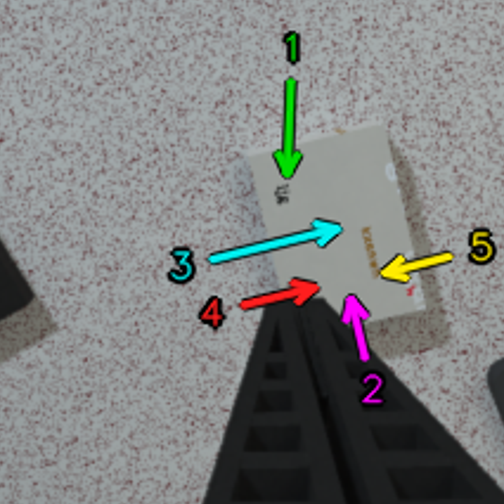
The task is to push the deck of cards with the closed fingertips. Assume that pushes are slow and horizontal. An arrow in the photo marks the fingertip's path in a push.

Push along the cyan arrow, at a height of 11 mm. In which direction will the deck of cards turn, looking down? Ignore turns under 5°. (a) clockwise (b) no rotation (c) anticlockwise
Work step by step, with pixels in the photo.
The push goes from [212, 259] to [336, 228].
In the photo, it goes mostly right.
The center of mass is at [335, 228].
The push's line passes through the center of mass.
Pushing right, through the center of mass, slides it with almost no turn.
Answer: b
